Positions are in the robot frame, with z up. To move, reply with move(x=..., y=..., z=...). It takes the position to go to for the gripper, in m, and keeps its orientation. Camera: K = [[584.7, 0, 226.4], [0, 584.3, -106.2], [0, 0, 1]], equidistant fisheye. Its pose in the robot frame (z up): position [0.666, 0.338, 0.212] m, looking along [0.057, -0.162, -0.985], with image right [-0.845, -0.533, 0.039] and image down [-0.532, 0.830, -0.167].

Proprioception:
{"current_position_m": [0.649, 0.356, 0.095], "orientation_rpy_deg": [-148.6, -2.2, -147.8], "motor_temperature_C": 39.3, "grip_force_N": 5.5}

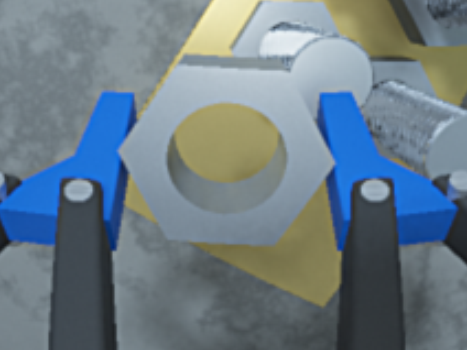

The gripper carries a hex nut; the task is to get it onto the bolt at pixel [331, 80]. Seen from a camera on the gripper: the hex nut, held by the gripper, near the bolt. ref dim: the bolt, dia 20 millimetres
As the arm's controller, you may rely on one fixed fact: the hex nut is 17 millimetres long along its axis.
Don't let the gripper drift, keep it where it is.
move(x=0.649, y=0.356, z=0.095)
